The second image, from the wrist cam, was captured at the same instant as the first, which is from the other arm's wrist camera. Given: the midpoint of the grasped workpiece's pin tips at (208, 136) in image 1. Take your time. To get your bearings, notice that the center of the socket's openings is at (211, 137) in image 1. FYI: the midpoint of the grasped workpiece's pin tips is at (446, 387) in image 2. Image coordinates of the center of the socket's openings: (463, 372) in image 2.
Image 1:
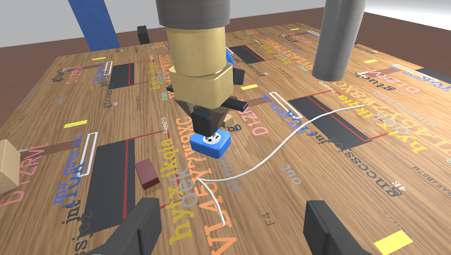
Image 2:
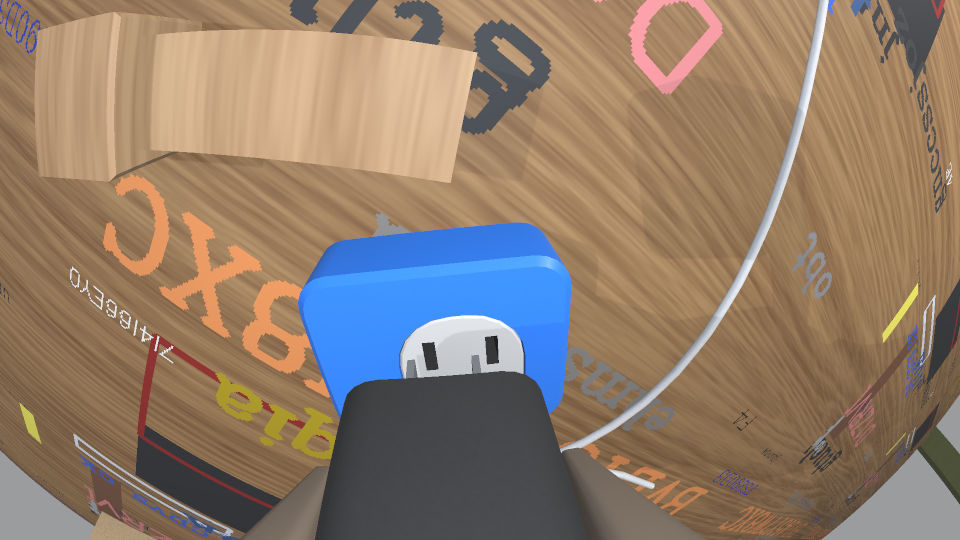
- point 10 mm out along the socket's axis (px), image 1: (211, 133)
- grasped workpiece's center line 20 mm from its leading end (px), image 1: (207, 126)
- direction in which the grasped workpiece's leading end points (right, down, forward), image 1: [0.03, 0.79, 0.61]
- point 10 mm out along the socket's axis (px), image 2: (466, 406)
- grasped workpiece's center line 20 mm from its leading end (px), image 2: (449, 462)
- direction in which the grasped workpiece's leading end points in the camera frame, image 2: [-0.09, -0.43, 0.90]
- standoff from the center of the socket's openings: 0.22 cm
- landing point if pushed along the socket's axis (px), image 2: (446, 379)
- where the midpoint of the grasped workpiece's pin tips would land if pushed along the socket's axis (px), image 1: (209, 137)

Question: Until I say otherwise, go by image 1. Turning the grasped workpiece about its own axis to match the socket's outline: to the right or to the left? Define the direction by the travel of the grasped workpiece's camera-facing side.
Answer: right

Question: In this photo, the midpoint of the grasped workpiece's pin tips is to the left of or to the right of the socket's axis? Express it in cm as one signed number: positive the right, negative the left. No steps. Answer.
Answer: -0.42

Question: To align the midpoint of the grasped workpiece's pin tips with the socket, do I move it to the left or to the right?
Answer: right

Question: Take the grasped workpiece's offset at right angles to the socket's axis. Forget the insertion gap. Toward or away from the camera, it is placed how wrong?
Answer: Too far away from the camera

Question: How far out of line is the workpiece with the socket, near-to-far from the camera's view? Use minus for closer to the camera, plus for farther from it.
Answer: +0.9 mm

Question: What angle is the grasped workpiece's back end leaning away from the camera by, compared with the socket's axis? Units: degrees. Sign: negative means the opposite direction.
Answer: 1.3
